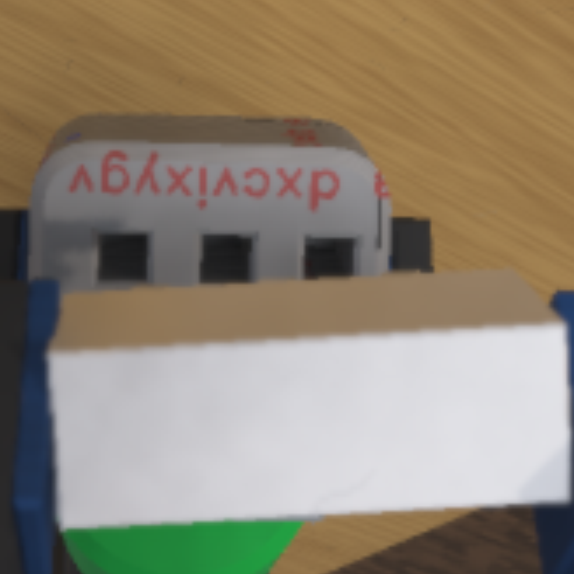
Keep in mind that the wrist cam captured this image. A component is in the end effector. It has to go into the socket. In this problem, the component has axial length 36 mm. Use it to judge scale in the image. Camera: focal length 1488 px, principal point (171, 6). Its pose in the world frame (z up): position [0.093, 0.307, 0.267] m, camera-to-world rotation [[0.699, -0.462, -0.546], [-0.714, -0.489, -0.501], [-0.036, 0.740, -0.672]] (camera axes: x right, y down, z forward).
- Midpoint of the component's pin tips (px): (276, 296)
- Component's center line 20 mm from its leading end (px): (293, 359)
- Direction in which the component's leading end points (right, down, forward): [0.00, -0.06, 1.00]
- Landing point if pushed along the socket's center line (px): (257, 222)
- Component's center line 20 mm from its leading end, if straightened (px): (295, 367)
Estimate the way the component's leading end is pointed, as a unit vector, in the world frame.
[-0.51, -0.47, -0.72]
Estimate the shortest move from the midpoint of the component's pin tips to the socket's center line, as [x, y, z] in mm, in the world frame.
[-4.9, 0.1, 3.2]
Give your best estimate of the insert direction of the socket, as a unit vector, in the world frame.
[-0.50, -0.45, -0.74]
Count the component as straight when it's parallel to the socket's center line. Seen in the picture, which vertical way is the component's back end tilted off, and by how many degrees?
Up, 1.9°
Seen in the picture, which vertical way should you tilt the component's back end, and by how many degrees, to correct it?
Down, 1.9°
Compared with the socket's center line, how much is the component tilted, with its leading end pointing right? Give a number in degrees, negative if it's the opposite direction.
0.5
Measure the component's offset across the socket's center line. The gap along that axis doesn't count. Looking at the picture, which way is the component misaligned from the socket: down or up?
Up
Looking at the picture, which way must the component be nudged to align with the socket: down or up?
Down
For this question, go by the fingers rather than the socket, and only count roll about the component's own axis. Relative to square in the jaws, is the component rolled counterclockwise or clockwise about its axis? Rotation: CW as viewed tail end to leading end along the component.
Counterclockwise
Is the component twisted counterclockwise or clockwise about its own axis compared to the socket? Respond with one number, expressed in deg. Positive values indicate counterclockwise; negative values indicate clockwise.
4.8
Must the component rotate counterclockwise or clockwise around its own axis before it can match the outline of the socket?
Clockwise
